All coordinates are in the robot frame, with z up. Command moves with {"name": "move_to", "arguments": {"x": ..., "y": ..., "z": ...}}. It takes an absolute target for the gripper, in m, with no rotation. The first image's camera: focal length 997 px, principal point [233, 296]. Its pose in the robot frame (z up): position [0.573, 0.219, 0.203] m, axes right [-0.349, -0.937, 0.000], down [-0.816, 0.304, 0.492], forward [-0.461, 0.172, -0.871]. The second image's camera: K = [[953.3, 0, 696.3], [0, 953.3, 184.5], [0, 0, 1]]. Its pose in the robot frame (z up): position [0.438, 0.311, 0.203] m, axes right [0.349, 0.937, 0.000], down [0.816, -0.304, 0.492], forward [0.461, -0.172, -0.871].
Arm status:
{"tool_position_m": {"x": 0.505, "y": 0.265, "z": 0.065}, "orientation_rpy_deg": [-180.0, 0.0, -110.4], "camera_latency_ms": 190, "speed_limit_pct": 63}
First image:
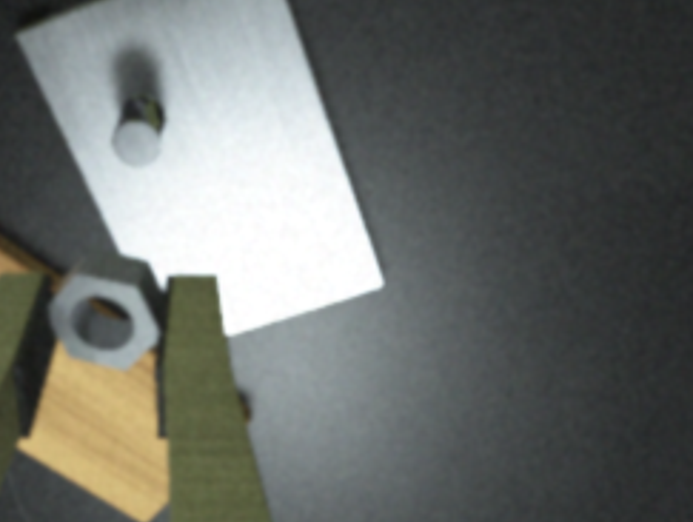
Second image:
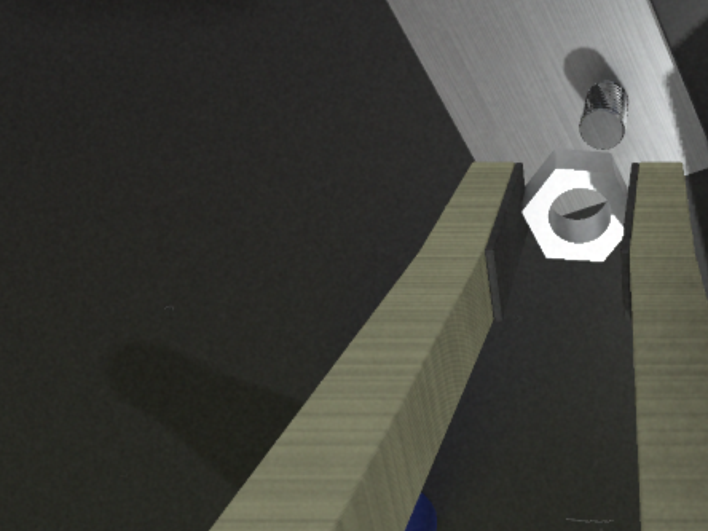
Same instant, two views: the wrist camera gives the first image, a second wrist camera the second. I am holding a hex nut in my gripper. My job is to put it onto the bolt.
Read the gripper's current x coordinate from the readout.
0.505
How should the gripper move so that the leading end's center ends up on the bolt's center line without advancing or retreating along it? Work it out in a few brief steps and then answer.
Now at {"x": 0.505, "y": 0.265, "z": 0.065}
Move by {"x": 0.009, "y": -0.003, "z": 0.000}
x: 0.505 + 0.009 = 0.514
y: 0.265 - 0.003 = 0.262
z: 0.065 + 0.000 = 0.065
So: {"name": "move_to", "arguments": {"x": 0.514, "y": 0.262, "z": 0.065}}
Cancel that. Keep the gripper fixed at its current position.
{"name": "move_to", "arguments": {"x": 0.505, "y": 0.265, "z": 0.065}}
